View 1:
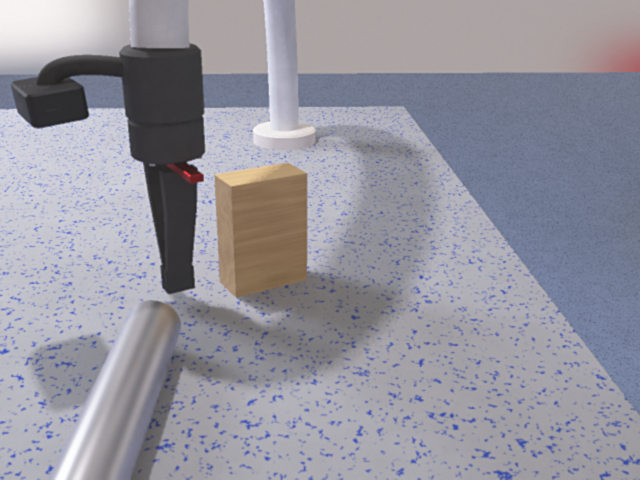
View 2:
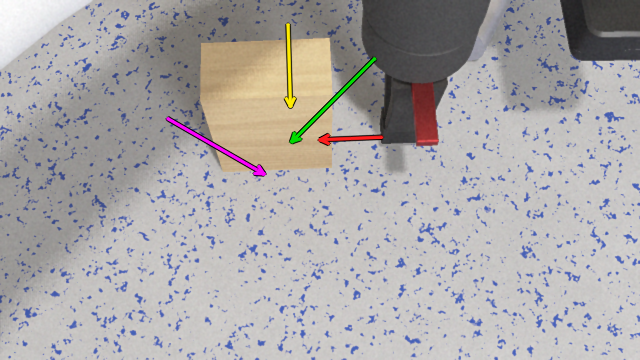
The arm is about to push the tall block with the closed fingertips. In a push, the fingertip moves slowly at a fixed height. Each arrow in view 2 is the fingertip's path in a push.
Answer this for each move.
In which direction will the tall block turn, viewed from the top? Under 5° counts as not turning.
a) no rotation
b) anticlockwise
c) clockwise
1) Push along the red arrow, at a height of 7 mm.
a
